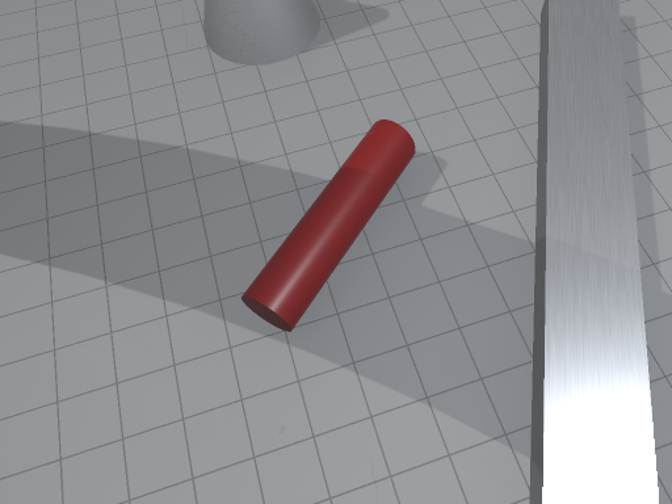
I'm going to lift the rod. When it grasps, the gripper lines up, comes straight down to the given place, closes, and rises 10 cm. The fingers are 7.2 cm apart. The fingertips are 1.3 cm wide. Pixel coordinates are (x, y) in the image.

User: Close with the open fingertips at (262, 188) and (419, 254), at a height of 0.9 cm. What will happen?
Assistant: It's held firmly, and lifts cleanly.
